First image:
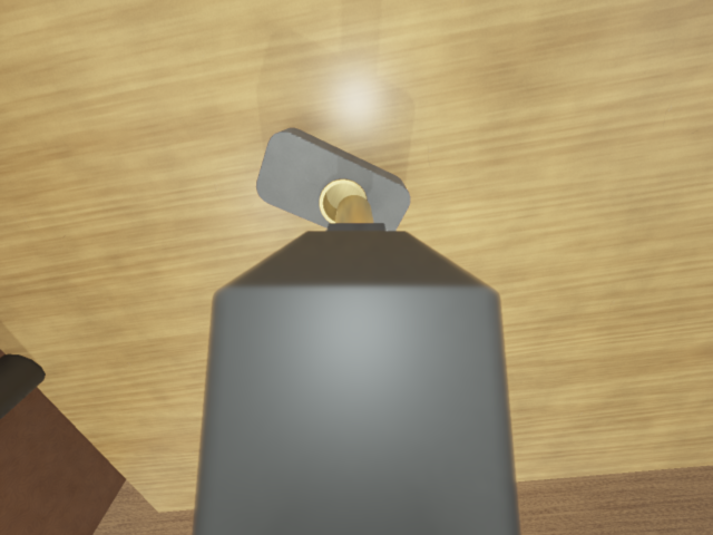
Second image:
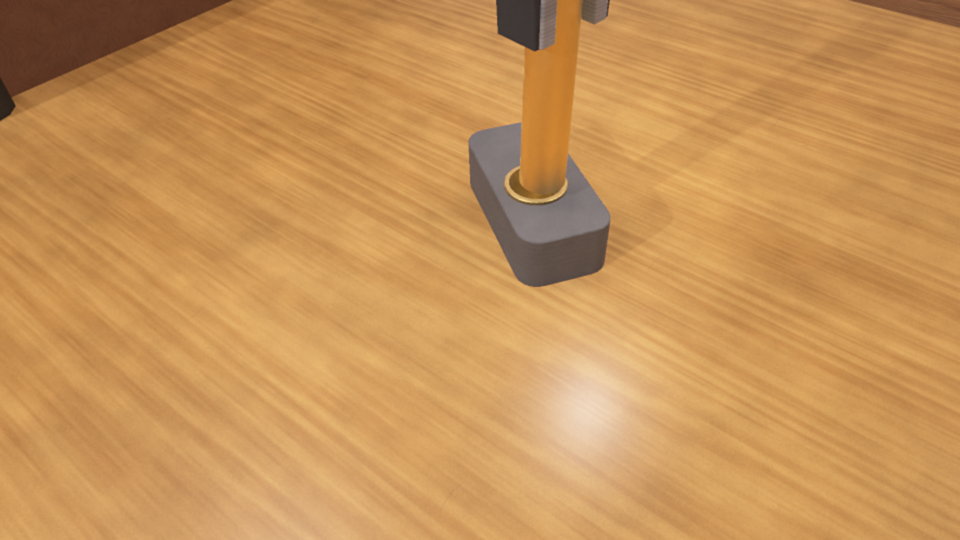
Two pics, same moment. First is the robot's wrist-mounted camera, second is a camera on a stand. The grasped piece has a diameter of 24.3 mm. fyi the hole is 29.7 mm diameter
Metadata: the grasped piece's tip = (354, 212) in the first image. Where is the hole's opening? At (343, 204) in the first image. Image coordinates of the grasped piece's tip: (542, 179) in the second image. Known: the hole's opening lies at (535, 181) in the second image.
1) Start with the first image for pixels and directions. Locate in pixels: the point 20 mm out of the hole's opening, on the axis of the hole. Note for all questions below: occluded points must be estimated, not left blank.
(342, 213)
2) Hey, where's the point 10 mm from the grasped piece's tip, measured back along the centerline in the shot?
(354, 216)
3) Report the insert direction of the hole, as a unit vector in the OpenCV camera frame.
[0.00, -0.48, 0.88]
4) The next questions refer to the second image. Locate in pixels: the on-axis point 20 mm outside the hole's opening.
(537, 151)
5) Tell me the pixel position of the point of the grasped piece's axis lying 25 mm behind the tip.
(545, 140)
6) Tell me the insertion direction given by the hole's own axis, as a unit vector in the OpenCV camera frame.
[0.03, 0.71, 0.71]
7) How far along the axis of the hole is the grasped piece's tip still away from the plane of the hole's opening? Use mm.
7.7 mm
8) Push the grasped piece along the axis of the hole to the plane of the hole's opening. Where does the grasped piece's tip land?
(541, 190)
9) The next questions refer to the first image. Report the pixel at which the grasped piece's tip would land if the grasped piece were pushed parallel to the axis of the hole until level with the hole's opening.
(354, 208)
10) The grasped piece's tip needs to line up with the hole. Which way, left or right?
Left
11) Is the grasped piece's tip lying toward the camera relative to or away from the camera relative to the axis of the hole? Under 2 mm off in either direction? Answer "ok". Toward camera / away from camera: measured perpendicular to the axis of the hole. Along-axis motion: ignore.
Away
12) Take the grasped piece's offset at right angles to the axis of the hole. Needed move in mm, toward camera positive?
2.7 mm
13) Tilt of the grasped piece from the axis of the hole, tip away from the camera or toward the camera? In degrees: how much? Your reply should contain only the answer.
Away, 1 degree
